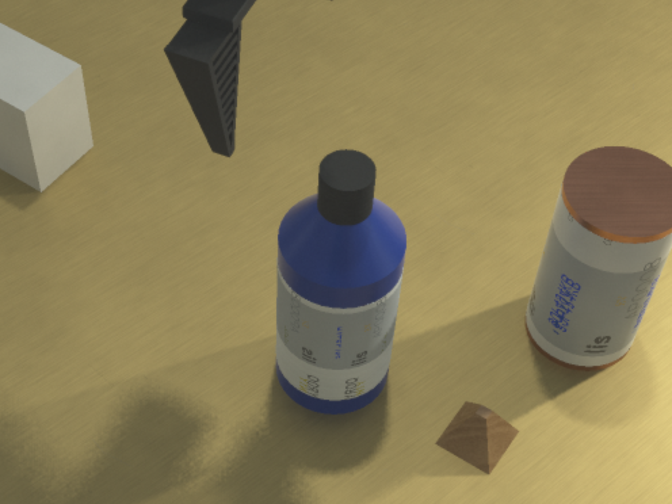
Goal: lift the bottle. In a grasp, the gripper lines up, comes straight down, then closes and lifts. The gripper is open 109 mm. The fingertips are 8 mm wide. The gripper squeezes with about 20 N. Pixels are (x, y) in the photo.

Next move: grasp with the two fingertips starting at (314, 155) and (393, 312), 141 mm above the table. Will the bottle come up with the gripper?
Yes
